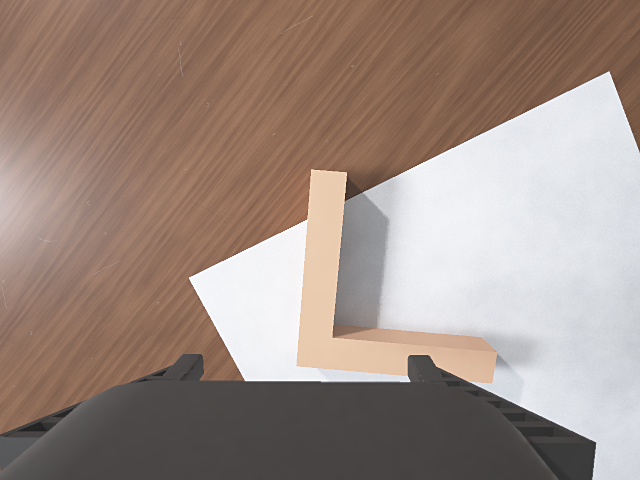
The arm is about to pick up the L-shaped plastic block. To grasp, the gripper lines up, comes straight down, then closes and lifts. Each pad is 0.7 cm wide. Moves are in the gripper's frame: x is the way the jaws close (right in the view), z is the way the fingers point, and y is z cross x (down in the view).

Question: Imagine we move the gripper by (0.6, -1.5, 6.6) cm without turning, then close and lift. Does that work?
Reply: Yes

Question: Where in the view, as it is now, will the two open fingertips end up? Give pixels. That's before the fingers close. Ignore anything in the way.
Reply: (250, 287) and (392, 287)

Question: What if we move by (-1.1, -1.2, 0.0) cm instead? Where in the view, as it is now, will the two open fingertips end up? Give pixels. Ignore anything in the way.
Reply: (176, 336) and (380, 337)

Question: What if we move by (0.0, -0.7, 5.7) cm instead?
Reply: (238, 305) and (385, 305)
